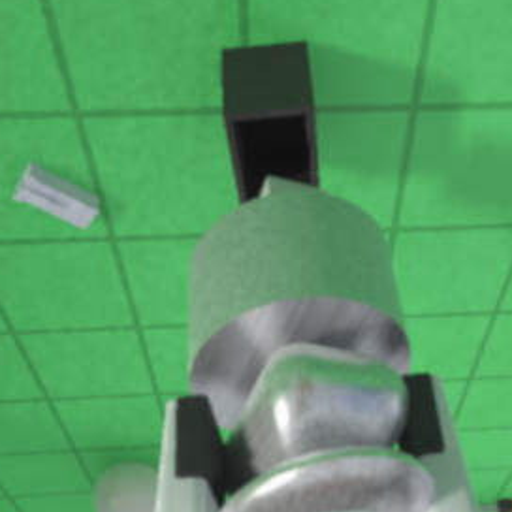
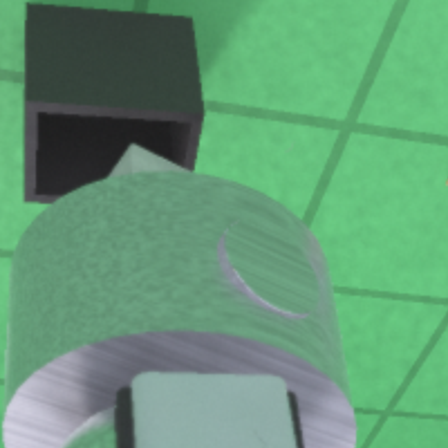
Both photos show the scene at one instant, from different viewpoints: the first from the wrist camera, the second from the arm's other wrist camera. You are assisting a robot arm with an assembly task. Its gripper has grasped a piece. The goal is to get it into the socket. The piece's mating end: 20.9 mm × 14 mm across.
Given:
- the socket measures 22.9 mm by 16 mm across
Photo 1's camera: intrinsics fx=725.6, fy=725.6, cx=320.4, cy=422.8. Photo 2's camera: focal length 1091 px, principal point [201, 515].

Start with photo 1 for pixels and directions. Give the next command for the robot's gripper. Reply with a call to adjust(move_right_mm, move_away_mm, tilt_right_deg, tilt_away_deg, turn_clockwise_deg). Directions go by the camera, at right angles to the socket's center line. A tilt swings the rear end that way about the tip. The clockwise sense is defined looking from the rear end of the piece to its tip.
adjust(-0.7, -8.1, -1, 2, -25)

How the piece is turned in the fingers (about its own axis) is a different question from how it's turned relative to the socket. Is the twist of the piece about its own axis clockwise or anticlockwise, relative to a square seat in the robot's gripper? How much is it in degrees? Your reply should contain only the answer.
clockwise, 24 deg
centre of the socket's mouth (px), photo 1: [275, 161]
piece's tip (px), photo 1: [282, 216]
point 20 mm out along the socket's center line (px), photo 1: [280, 225]
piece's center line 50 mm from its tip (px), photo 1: [303, 397]
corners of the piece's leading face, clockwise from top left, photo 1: [268, 175], [325, 189], [295, 253], [242, 242]
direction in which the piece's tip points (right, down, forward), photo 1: [-0.11, -0.84, 0.53]
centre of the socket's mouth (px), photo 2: [111, 159]
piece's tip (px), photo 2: [167, 201]
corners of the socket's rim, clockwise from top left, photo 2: [37, 111], [191, 122], [177, 202], [35, 194]
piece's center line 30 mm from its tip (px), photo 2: [177, 353]
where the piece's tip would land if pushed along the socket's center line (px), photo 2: [163, 161]
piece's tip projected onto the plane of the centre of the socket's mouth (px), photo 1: [280, 189]

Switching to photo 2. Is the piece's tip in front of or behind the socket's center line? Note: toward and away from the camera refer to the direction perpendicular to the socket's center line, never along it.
behind

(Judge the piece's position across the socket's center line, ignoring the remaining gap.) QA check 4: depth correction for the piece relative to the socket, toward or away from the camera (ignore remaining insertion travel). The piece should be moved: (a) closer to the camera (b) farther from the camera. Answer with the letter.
a
